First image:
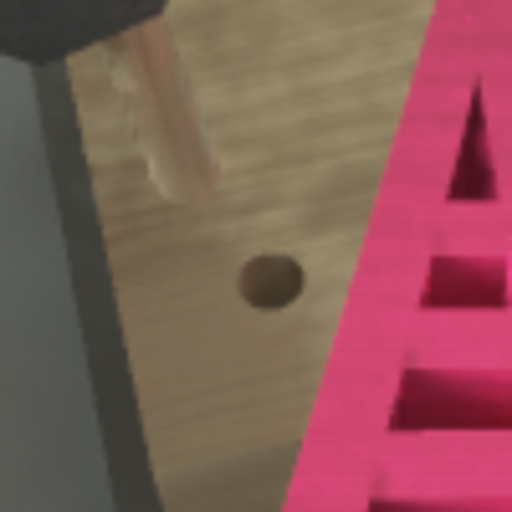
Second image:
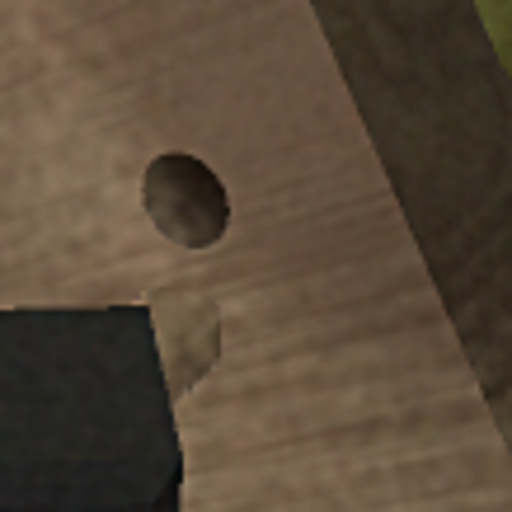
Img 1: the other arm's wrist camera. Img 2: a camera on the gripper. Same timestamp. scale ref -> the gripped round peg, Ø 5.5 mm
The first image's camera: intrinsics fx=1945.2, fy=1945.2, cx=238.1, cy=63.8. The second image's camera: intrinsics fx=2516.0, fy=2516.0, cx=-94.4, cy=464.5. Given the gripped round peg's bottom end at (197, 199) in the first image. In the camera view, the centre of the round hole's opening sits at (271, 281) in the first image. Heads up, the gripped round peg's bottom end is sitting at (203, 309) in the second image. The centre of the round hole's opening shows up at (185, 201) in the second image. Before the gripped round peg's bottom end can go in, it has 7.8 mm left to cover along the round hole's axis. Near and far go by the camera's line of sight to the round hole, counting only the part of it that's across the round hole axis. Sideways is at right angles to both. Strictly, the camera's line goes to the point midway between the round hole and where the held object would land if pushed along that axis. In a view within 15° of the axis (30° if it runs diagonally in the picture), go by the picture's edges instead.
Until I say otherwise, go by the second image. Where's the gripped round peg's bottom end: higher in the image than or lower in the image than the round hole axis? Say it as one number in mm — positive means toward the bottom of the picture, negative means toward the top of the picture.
+5.5
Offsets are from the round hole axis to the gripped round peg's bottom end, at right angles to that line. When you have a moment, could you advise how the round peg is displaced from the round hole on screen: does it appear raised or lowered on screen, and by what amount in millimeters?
Lowered, 5.5 mm
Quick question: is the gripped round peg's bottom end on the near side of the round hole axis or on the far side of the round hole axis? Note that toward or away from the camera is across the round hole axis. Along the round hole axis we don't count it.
near side
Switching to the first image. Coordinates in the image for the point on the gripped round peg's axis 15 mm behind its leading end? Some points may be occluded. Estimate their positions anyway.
(154, 89)
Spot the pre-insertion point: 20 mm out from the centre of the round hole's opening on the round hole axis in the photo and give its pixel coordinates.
(244, 140)
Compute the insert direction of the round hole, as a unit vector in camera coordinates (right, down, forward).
[0.12, 0.63, 0.77]
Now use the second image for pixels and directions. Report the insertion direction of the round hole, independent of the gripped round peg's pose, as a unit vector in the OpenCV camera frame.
[0.62, -0.44, 0.66]
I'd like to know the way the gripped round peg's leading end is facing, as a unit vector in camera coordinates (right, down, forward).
[0.54, -0.44, 0.71]
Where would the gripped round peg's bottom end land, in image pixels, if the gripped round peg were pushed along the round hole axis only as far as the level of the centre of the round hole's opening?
(278, 254)
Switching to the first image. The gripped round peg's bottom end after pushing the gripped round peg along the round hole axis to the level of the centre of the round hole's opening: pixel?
(209, 251)
